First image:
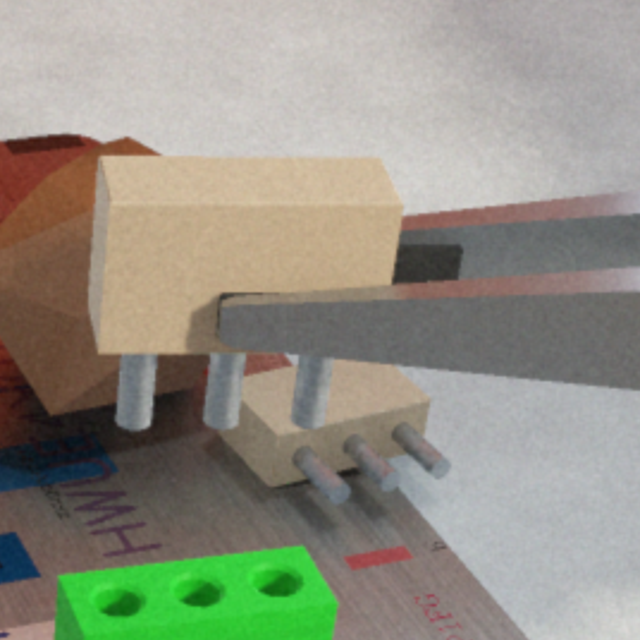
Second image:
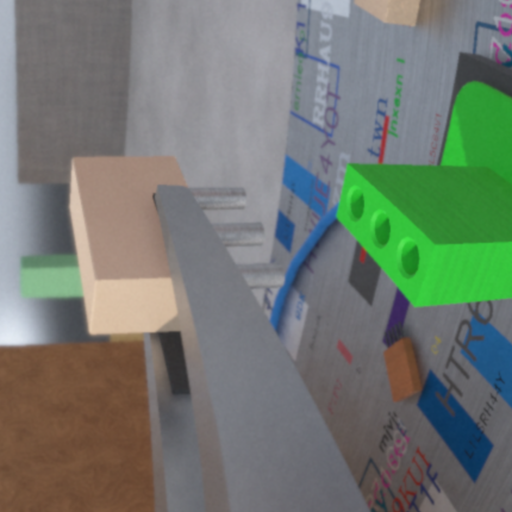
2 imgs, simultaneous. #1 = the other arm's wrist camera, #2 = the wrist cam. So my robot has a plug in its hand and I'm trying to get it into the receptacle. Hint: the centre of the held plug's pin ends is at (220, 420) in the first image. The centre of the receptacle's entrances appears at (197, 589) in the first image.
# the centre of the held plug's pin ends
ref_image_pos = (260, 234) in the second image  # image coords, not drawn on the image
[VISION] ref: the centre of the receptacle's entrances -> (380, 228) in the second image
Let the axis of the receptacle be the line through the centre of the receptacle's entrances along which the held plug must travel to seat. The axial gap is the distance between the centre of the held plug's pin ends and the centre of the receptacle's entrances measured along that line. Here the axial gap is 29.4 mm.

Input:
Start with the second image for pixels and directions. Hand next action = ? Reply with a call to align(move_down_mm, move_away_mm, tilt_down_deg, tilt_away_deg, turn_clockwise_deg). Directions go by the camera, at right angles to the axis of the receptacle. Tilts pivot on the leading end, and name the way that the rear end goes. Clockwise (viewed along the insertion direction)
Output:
align(-0.5, 0.1, 0, 0, -10)
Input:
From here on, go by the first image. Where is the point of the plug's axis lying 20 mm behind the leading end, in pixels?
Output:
(235, 292)
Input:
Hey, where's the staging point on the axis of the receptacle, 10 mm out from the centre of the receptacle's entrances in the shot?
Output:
(204, 533)
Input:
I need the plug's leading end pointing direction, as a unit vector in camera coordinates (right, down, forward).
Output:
[-0.04, 0.83, 0.56]
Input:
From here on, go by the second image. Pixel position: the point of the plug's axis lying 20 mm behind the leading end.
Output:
(165, 236)
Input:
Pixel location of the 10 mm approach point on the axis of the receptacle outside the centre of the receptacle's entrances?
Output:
(341, 229)
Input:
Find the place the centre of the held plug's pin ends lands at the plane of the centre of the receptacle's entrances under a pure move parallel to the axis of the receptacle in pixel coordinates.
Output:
(380, 231)
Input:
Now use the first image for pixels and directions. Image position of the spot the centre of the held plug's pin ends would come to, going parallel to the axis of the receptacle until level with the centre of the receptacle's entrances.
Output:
(200, 590)
